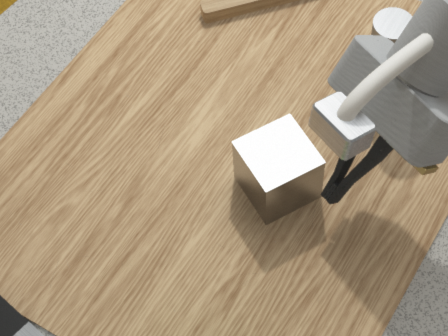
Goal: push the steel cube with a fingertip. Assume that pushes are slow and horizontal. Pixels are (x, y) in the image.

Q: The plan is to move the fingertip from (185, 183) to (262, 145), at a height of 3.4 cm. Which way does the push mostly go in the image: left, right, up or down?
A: right

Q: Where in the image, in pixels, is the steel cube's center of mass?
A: (277, 170)

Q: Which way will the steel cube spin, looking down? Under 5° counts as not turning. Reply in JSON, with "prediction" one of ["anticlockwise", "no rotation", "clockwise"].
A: {"prediction": "clockwise"}
